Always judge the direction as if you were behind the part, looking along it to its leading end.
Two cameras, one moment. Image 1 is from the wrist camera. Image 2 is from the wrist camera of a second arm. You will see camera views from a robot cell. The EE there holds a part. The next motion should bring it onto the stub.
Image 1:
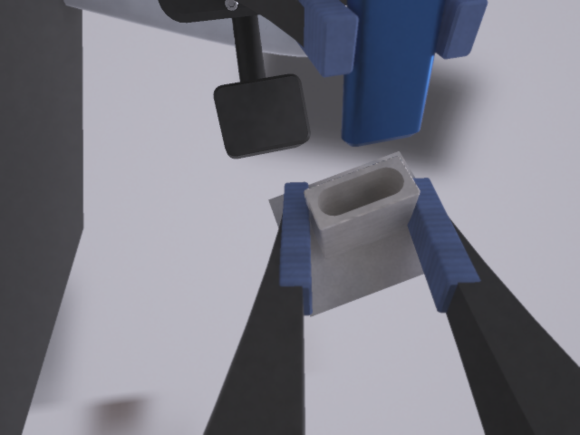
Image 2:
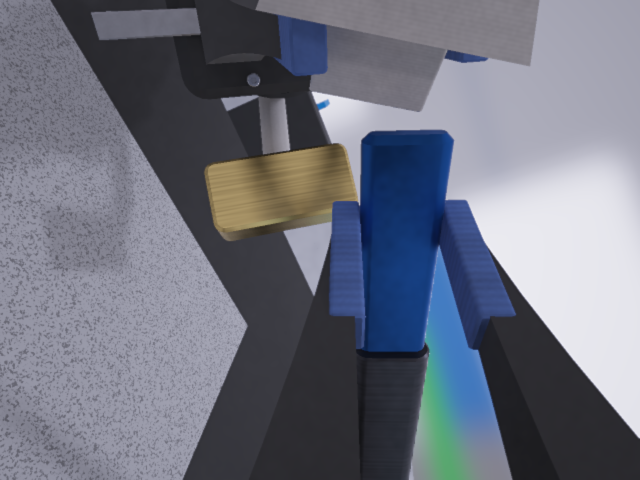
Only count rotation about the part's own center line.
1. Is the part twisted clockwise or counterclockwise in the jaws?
clockwise

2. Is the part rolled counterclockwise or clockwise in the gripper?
clockwise
